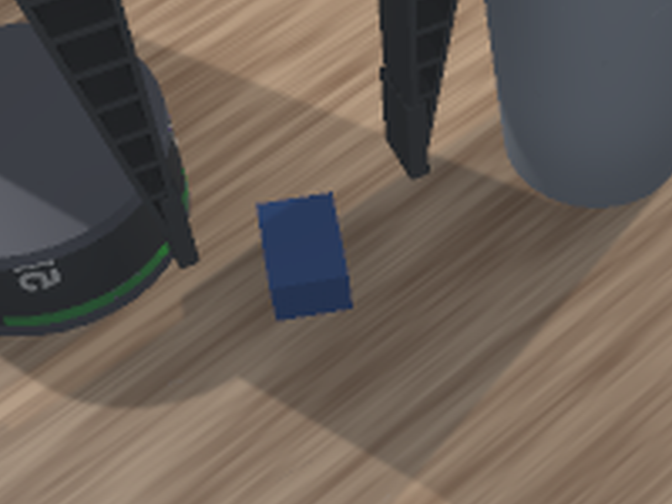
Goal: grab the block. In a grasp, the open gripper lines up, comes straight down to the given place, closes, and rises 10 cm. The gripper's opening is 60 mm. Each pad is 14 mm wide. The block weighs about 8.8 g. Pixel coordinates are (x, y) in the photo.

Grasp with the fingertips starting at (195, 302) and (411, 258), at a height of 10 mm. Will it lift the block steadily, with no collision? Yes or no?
Yes
